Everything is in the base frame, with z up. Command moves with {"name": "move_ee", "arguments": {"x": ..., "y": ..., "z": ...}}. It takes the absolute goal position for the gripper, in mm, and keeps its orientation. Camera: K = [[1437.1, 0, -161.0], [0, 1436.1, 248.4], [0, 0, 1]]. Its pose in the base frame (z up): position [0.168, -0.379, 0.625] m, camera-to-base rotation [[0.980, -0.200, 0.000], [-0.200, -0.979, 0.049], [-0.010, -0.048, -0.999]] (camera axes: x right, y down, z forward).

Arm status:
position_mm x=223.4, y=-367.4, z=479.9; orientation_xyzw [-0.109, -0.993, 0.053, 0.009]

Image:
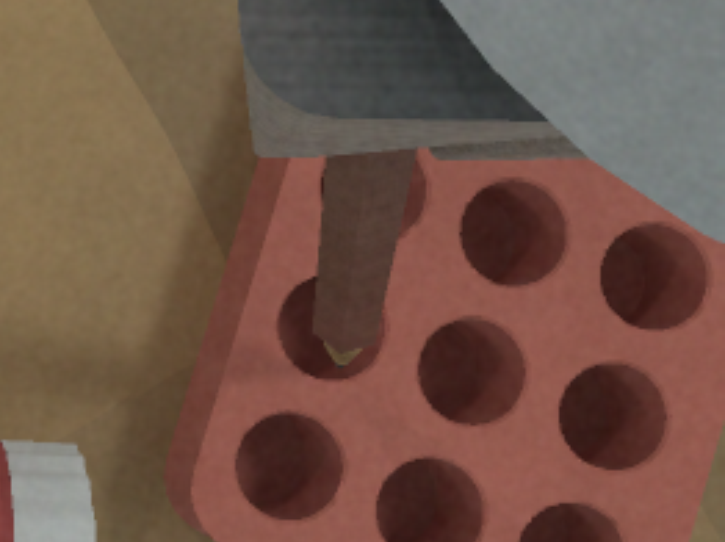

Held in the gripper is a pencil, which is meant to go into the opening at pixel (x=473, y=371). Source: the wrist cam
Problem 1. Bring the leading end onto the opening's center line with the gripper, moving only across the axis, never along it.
{"name": "move_ee", "arguments": {"x": 247.2, "y": -373.6, "z": 479.9}}
